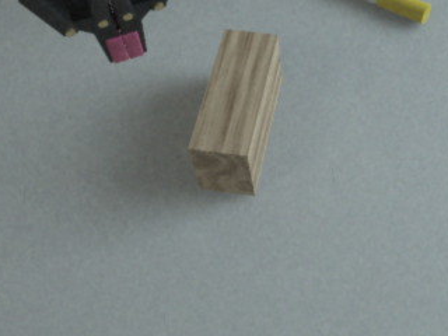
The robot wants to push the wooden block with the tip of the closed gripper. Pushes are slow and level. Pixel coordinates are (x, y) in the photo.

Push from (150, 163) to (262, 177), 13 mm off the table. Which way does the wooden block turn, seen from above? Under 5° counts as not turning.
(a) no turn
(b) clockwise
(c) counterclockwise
c
